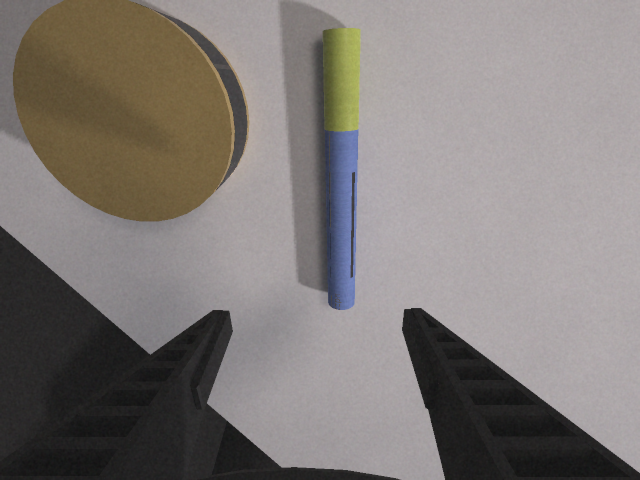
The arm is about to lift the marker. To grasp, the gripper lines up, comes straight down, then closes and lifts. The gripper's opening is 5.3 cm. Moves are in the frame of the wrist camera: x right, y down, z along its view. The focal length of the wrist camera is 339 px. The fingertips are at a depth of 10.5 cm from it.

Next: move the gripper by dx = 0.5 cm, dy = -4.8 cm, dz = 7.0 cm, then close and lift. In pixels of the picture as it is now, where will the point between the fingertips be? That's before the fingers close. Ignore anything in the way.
(326, 194)

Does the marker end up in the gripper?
Yes.
